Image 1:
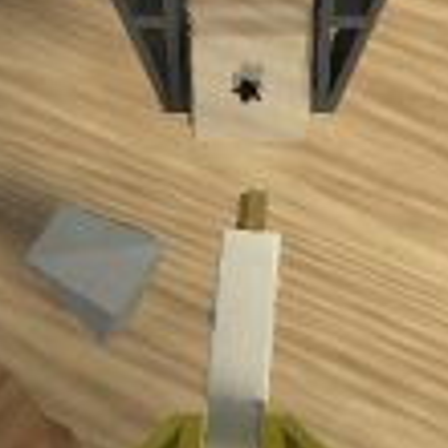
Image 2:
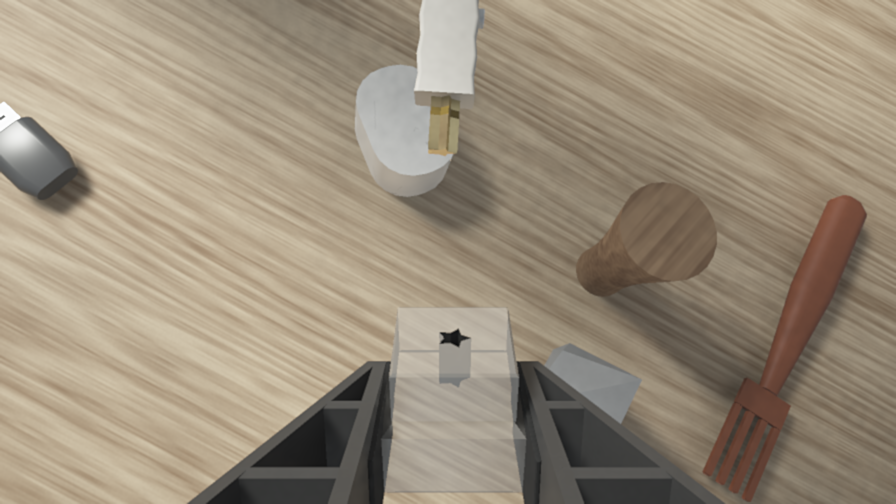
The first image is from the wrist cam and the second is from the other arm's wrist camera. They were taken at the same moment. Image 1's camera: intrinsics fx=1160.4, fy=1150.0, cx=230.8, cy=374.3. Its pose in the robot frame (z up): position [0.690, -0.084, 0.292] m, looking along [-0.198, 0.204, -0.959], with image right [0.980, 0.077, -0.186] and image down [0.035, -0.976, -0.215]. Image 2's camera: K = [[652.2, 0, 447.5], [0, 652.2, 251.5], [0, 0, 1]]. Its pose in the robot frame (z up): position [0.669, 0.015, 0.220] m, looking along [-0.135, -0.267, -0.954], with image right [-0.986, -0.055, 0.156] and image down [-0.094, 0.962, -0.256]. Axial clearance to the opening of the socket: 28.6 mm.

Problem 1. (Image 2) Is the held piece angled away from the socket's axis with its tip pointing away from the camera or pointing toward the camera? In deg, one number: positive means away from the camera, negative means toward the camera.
-34

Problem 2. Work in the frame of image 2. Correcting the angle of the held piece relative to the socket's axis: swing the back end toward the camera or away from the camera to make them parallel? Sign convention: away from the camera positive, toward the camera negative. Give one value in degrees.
-34

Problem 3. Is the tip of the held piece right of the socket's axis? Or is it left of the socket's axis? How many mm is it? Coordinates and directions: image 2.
1.9 mm left

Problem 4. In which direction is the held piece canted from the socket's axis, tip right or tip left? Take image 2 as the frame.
Left

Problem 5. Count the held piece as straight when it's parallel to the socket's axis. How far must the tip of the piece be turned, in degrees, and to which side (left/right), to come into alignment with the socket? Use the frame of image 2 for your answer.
4 degrees, right

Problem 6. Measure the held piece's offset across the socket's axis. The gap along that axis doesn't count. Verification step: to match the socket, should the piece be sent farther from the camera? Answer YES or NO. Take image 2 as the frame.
NO

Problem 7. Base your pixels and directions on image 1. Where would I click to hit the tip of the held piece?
(255, 194)

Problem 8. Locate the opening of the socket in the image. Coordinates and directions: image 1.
(247, 90)

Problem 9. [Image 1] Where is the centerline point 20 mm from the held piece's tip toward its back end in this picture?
(244, 318)

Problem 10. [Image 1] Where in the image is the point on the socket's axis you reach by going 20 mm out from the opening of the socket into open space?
(244, 139)

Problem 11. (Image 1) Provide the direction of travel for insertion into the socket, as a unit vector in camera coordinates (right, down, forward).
[0.04, -0.57, 0.82]

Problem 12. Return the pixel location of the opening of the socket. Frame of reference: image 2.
(453, 337)

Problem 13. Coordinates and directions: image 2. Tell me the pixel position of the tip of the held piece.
(440, 152)

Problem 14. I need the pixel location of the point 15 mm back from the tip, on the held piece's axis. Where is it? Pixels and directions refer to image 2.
(447, 51)

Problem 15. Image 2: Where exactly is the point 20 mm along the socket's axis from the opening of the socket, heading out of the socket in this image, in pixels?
(454, 222)

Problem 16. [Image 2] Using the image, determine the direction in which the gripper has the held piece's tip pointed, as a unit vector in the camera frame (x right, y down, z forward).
[-0.06, 0.99, -0.11]

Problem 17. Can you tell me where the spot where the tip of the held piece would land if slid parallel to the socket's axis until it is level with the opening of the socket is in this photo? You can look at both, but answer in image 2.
(441, 320)

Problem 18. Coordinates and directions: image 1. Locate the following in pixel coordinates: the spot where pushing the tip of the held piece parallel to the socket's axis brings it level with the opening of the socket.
(258, 119)

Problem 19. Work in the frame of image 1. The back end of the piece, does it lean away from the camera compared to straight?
Yes

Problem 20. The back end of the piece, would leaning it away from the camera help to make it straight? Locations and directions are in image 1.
No

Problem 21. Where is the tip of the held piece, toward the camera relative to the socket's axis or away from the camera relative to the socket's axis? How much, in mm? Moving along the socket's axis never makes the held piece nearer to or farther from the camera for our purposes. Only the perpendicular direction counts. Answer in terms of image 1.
4.9 mm away
